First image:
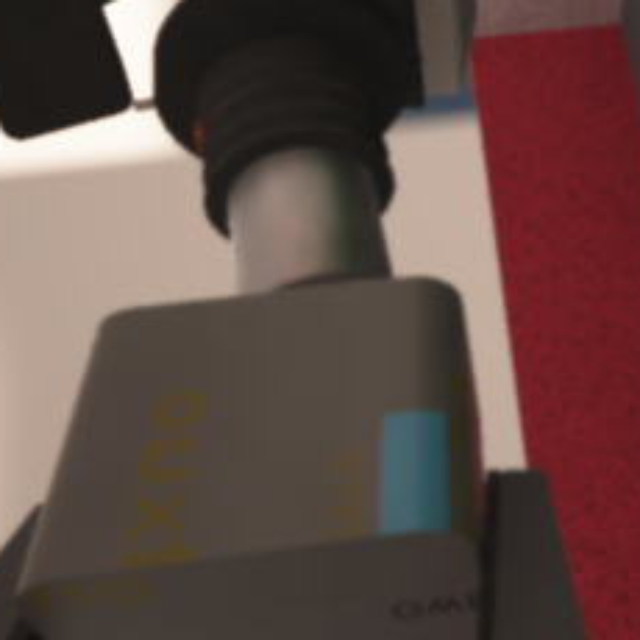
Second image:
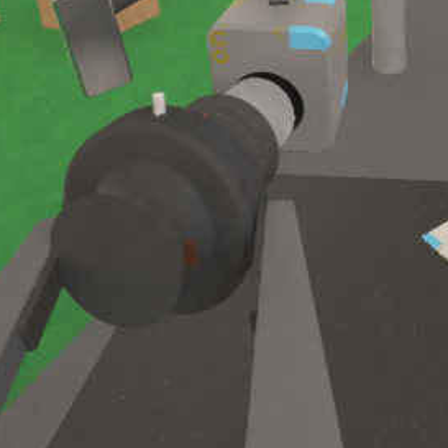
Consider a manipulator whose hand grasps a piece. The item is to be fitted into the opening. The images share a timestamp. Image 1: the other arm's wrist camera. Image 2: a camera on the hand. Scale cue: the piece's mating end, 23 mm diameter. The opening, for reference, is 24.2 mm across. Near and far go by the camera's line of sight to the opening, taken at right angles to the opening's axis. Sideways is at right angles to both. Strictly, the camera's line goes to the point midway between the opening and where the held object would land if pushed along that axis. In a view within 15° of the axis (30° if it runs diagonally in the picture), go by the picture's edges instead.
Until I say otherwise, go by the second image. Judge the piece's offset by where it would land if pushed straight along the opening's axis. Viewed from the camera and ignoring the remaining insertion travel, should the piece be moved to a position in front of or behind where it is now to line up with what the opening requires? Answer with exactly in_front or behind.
behind
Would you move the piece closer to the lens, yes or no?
No
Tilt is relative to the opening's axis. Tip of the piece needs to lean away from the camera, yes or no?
No
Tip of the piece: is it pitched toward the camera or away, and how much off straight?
Away, 6°
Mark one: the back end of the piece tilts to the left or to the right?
left
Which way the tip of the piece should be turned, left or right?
It should be turned to the left.
